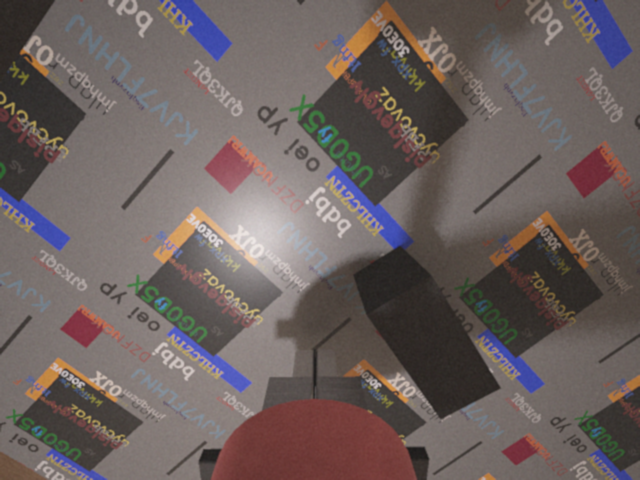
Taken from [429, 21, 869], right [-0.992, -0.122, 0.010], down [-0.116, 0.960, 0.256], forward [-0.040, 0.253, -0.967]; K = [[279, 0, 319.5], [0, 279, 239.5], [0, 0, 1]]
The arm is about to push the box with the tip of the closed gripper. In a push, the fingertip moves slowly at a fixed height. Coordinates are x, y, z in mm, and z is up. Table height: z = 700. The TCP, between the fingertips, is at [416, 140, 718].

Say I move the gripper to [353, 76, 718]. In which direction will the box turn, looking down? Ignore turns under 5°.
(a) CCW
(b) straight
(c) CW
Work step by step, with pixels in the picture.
The push goes from [315, 360] to [434, 279].
In the picture, it goes mostly right.
The center of mass is at [418, 324]. Projected to the push's height, it's at [414, 318].
The push's line passes above the center of mass.
Pushing right, above the center of mass, turns it clockwise.
Answer: c
